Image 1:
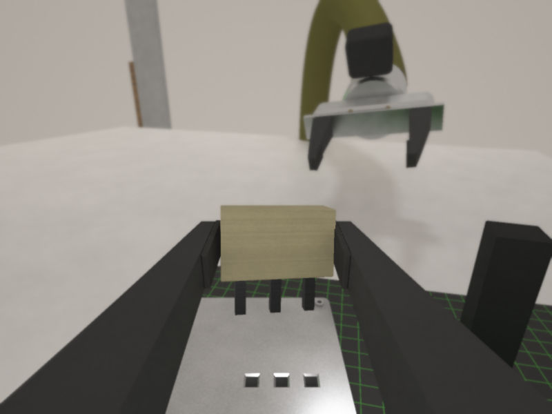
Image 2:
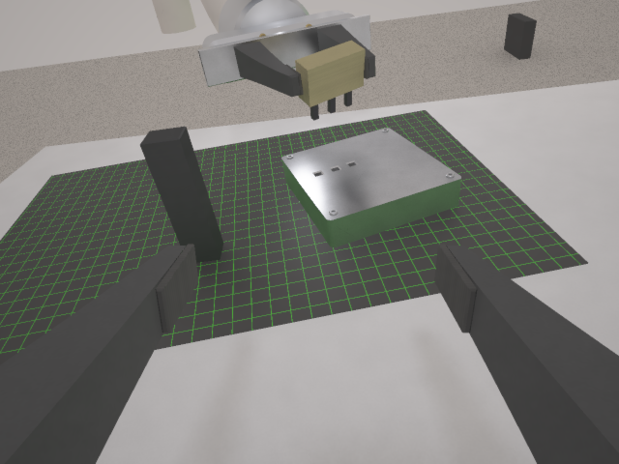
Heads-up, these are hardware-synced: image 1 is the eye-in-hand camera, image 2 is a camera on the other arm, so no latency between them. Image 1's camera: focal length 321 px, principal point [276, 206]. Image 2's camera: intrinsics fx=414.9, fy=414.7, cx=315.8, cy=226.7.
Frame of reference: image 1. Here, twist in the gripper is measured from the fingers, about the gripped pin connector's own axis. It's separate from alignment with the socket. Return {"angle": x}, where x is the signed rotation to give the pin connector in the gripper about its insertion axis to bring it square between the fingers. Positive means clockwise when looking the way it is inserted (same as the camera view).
{"angle": 10.4}

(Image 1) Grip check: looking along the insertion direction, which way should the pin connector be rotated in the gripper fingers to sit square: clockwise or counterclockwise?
Clockwise

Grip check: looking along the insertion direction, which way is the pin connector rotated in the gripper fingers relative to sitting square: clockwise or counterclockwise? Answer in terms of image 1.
Counterclockwise

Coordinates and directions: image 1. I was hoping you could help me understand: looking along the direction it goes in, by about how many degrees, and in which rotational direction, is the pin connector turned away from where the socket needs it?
10.2° counterclockwise

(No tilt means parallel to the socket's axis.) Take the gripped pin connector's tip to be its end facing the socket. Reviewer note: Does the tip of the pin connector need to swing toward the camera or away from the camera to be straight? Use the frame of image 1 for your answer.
The tip needs to swing 14.5° away from the camera.

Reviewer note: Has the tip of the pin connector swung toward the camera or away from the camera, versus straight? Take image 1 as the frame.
The tip has swung 14.5° toward the camera.

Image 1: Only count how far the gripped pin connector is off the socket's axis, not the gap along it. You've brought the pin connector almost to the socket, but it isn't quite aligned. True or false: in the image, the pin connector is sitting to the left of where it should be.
True

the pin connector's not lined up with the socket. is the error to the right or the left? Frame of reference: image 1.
to the left

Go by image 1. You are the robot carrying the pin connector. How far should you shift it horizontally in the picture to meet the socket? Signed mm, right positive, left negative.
+2.7 mm

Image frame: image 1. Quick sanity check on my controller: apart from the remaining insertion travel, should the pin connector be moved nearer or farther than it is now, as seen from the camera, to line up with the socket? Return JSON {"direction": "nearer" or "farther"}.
{"direction": "farther"}

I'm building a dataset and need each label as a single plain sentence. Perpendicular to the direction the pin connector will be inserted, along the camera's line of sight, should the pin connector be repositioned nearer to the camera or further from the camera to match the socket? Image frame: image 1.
It should be repositioned further from the camera.

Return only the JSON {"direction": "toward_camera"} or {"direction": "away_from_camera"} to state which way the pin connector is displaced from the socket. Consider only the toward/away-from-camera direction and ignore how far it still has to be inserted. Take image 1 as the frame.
{"direction": "toward_camera"}
